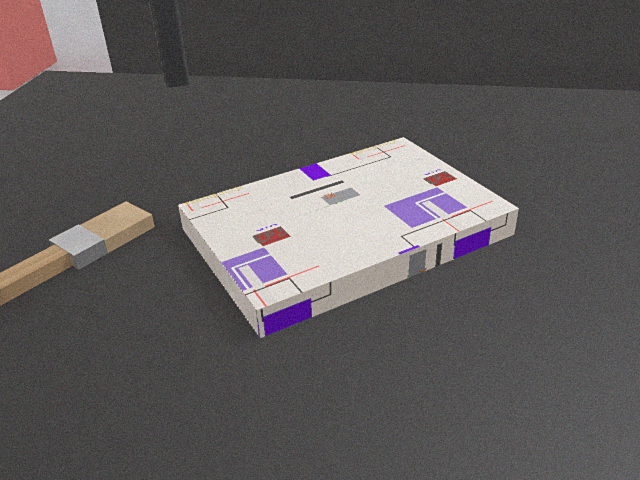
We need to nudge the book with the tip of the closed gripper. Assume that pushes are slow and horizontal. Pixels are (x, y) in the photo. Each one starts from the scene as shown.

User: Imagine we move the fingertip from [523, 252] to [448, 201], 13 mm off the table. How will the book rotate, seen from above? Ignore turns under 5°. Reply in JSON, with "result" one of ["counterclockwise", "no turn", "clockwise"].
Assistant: {"result": "counterclockwise"}

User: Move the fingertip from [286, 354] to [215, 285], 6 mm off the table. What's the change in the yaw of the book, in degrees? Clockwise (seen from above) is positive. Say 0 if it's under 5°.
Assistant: 23

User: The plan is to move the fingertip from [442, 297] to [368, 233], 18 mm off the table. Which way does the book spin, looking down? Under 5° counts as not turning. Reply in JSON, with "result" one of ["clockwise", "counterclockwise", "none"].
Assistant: {"result": "none"}

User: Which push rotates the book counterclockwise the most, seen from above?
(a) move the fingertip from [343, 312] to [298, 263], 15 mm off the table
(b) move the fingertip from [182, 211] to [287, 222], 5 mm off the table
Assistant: (b)

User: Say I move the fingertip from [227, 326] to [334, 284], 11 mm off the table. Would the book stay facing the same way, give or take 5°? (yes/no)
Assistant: no

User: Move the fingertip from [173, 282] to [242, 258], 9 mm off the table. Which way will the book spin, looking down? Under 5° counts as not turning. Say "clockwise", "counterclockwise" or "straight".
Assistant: straight

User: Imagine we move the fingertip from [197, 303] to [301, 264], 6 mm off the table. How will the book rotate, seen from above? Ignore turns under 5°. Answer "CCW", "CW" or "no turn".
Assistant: CCW

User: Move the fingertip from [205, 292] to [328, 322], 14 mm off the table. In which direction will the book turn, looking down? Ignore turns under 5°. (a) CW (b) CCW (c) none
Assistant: b

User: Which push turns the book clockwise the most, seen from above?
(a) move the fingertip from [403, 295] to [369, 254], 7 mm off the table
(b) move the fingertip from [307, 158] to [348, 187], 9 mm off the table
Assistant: (b)

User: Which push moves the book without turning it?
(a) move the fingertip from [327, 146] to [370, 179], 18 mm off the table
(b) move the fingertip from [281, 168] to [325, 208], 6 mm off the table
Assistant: (b)

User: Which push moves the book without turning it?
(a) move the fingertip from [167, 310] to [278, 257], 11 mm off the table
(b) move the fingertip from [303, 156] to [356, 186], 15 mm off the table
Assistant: (a)
